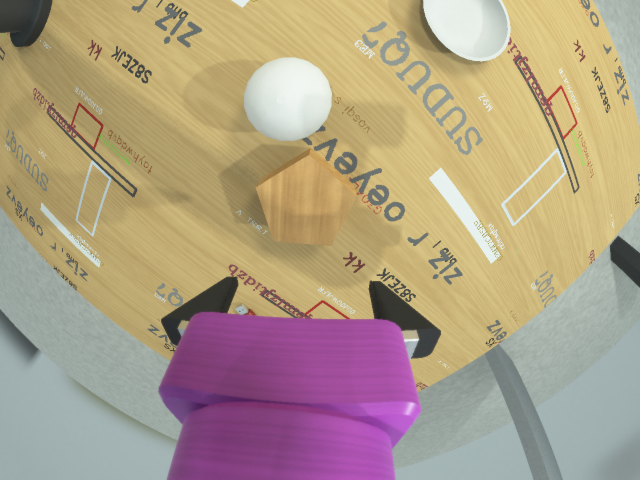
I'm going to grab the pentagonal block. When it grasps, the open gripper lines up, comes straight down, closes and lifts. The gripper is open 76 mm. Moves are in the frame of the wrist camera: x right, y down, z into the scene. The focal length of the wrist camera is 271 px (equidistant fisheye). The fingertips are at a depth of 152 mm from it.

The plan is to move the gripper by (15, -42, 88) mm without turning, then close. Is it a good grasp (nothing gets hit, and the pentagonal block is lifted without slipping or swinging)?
No

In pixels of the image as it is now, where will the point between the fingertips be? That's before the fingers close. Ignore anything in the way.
(325, 220)

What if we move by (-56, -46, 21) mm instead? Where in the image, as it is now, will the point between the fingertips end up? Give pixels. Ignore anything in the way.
(221, 207)

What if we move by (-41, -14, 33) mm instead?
(247, 255)

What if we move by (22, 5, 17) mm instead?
(339, 286)

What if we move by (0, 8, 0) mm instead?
(302, 296)
